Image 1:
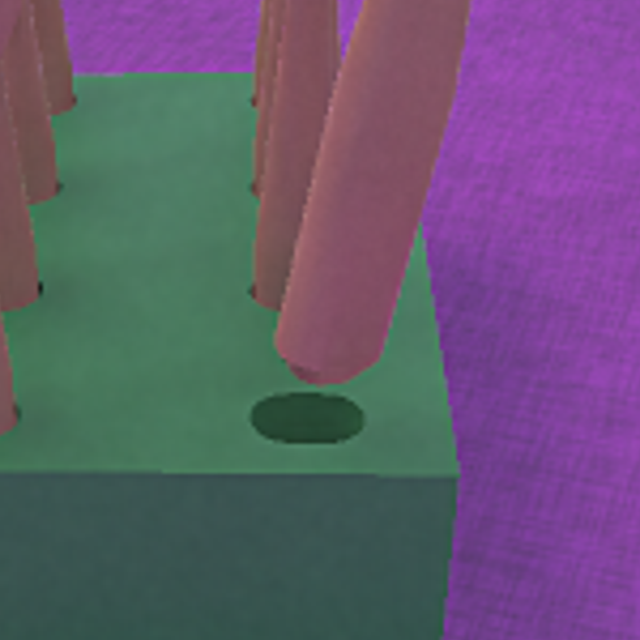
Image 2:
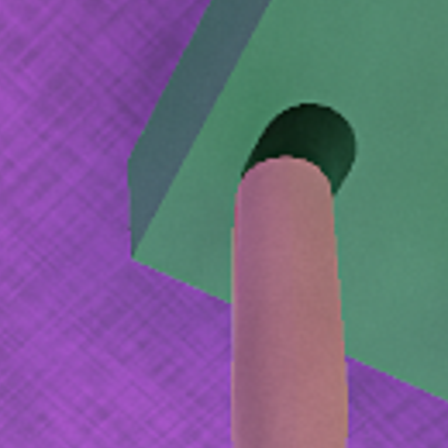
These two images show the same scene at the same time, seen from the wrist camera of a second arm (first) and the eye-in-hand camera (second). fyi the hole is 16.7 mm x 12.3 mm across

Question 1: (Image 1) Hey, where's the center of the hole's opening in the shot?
[307, 418]
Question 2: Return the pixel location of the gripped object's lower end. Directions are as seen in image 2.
[281, 197]
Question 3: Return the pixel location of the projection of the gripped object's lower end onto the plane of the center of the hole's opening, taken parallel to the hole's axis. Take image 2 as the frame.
[273, 168]
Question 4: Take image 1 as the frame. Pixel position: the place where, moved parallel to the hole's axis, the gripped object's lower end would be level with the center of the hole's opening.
[319, 428]
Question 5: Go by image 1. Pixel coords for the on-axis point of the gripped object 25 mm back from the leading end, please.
[362, 213]
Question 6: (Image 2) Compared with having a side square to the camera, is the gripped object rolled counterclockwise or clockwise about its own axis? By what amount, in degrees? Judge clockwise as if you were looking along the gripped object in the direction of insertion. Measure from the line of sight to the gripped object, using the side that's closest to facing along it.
6.5° clockwise
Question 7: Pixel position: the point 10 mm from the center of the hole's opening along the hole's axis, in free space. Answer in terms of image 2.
[307, 194]
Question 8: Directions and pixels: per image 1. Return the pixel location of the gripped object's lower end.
[321, 370]
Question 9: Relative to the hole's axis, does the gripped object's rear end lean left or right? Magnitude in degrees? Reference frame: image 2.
6.8° left
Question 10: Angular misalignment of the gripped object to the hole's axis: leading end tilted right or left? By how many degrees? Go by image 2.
6.8° right
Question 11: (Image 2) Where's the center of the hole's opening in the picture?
[298, 166]
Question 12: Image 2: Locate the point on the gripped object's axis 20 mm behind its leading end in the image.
[284, 290]
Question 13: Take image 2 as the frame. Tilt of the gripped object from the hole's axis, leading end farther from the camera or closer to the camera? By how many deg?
7.7° closer
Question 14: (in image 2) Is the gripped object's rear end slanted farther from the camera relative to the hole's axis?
yes
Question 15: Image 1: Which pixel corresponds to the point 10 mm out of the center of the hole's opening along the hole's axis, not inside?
[309, 360]
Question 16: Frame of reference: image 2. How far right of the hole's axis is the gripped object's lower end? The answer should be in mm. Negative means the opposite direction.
-3.0
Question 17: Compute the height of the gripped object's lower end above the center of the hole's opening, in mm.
10.1
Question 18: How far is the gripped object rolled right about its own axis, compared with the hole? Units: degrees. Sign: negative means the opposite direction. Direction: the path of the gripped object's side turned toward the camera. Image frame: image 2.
-25.1
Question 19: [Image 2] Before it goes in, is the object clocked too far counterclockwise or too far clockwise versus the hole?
counterclockwise
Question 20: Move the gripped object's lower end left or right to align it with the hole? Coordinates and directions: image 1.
left
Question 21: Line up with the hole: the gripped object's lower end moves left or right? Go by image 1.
left
